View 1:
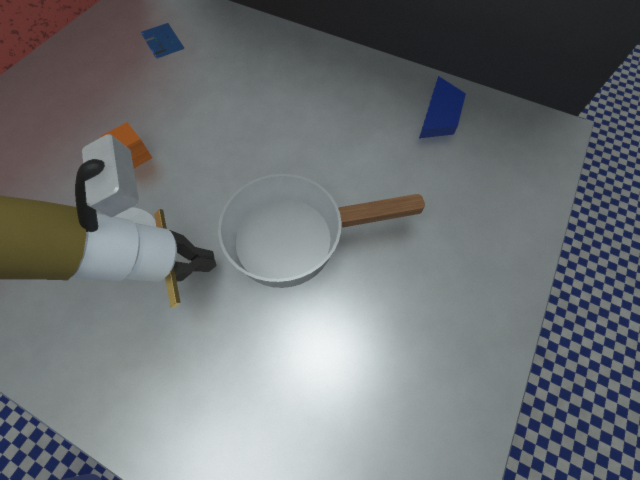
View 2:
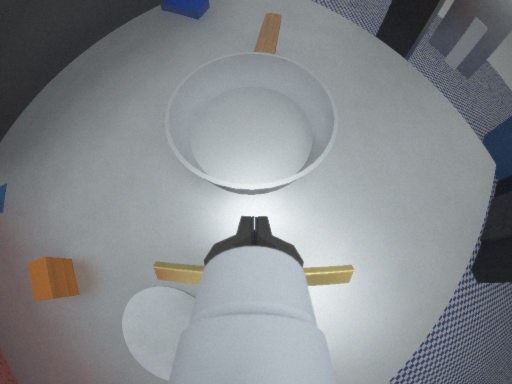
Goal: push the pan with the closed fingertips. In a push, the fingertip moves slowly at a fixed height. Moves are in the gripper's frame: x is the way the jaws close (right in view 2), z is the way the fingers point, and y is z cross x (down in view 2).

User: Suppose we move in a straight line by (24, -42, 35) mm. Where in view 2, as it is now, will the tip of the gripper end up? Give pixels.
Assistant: (282, 164)

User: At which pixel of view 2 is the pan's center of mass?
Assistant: (252, 117)

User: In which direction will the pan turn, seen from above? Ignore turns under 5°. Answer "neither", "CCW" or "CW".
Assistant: CCW

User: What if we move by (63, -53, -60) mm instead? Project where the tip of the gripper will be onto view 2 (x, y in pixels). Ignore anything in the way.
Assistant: (377, 198)

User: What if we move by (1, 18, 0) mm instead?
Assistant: (255, 242)

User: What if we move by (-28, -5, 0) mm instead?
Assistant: (219, 219)

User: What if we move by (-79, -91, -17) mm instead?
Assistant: (138, 114)

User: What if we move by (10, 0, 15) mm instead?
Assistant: (265, 216)
